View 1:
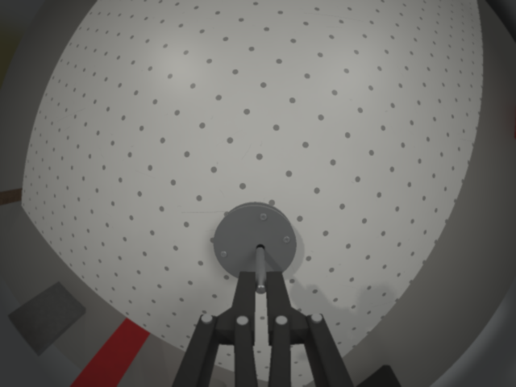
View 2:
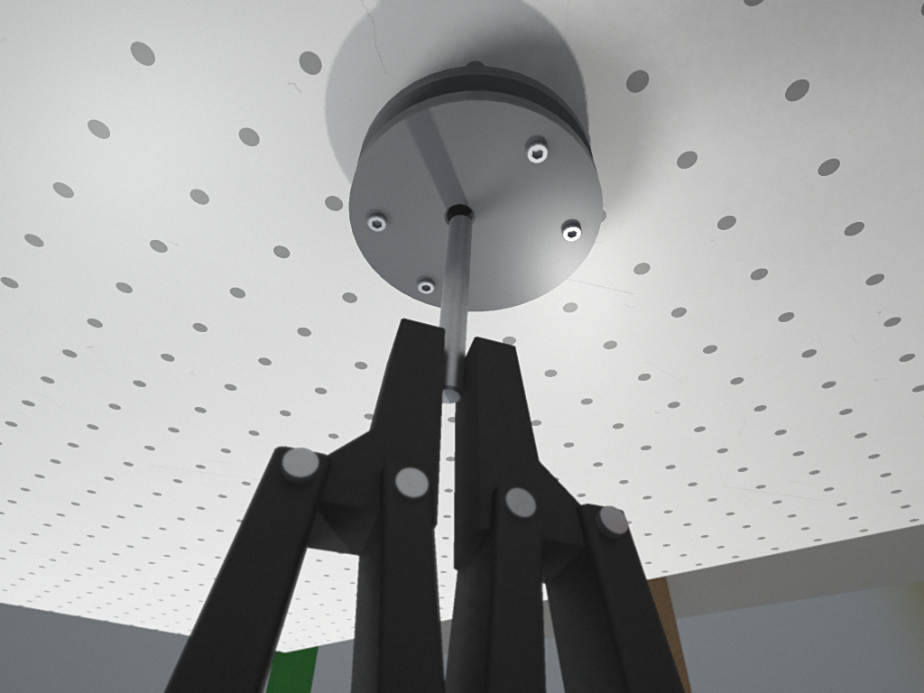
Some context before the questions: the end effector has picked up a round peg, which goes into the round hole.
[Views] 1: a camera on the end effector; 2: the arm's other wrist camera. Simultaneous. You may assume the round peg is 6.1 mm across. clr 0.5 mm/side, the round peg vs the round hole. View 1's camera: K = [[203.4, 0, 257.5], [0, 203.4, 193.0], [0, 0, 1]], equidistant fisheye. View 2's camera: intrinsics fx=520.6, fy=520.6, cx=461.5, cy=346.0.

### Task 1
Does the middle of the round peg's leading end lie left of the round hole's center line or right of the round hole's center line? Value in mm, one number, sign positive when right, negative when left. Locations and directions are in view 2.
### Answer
+0.3
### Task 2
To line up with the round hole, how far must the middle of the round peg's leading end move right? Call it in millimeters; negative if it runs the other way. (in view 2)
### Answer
-0.3
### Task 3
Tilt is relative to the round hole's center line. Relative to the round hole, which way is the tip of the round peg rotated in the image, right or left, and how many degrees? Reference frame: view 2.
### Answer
Right, 2 degrees
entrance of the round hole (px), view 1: (260, 248)
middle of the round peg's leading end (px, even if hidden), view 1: (260, 250)
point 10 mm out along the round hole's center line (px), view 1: (260, 253)
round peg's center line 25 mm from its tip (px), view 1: (260, 265)
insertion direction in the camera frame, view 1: [0.03, -0.14, 0.99]
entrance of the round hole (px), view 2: (459, 216)
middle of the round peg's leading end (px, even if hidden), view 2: (460, 223)
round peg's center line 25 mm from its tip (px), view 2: (455, 289)
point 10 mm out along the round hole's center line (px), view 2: (459, 240)
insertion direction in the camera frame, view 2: [0.02, -0.77, 0.64]
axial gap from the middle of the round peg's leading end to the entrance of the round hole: 3.0 mm
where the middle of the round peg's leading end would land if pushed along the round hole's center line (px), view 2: (461, 216)
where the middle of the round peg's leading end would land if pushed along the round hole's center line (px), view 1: (260, 249)
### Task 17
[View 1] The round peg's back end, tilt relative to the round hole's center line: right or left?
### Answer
right
